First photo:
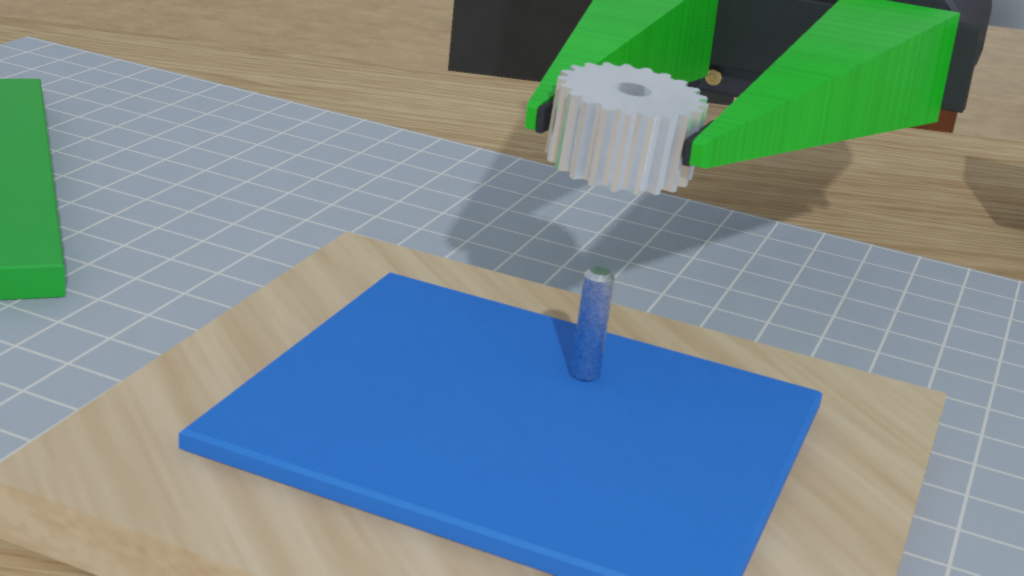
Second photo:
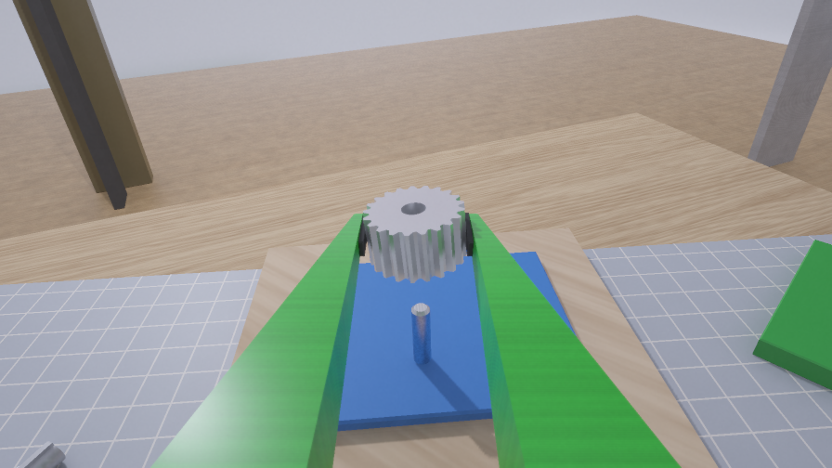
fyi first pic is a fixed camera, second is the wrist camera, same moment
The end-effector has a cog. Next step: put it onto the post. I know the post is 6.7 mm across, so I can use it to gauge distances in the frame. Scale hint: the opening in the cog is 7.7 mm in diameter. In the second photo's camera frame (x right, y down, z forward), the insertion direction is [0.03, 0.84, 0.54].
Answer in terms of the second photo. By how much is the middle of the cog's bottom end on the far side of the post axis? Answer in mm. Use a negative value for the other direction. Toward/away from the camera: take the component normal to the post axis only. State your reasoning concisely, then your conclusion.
The second photo: leading end at (418, 253), post at (420, 307)
The first photo: leading end at (618, 163), post at (600, 271)
Let g be the gap along the axis, d the offset away from the second photo's camera, and s the offset to the right in the second photo
s ≈ 0.0 mm
In the second photo it looks 17.2 mm out along the axis: 0.75 g + 0.66 d = 17.2
In the first photo it looks 22.9 mm out along the axis: 0.91 g - 0.38 d + 0.13 s = 22.9
Solving: g = 24.4 mm, d = -1.7 mm
So: -1.7

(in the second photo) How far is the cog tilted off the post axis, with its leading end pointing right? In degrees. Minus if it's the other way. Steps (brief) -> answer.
Leading end at (418, 253)
10 mm back along its center line: (415, 226)
If it were straight, that would be at (417, 226)
The difference has a component of 1.9 px left
At about 3.22 px/mm, that's 1.9 / 3.22 = 0.6 mm
Its top leans asin(0.6 / 10) = 3° that way, so its leading end points right
So: 3

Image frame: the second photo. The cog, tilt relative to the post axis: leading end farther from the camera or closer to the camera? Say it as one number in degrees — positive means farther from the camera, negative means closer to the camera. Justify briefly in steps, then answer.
If it were straight, the cog would be seen about 55° from end-on
It's seen about 56° from end-on
Its top leans 56 - 55 = 1° farther from the camera, so its leading end points closer to the camera
So: -1
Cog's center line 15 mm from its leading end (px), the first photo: (631, 95)
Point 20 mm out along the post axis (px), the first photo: (612, 184)
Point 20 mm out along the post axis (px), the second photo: (418, 261)
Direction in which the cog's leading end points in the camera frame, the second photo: [0.09, 0.85, 0.52]
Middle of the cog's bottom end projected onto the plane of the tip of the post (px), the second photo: (420, 310)
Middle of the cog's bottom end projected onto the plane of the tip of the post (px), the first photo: (603, 268)
